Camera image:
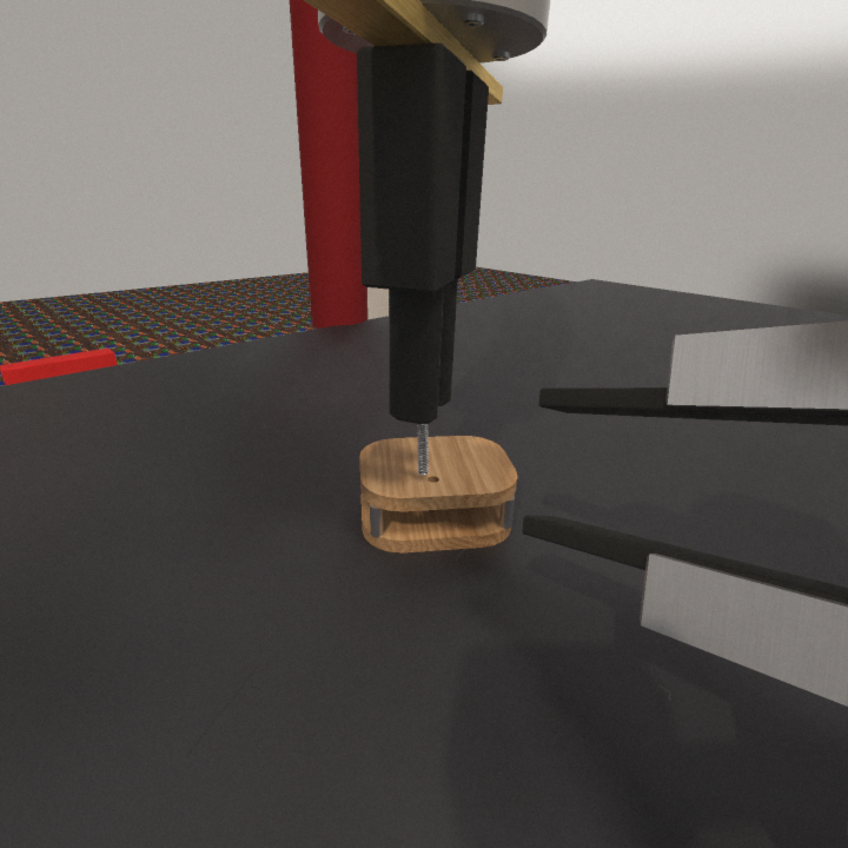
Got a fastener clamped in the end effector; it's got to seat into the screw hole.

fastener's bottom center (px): x=423, y=472
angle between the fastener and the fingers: 3°
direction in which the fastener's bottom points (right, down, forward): [0.01, 0.92, 0.40]
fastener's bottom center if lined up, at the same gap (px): x=433, y=472
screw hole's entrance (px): x=433, y=479
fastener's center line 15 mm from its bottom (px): x=422, y=437
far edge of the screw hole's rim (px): x=433, y=476
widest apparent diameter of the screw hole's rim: 12 px
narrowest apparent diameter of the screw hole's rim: 6 px
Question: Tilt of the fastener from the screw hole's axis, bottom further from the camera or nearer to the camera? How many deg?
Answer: nearer, 1°
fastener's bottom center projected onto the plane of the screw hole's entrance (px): x=423, y=479
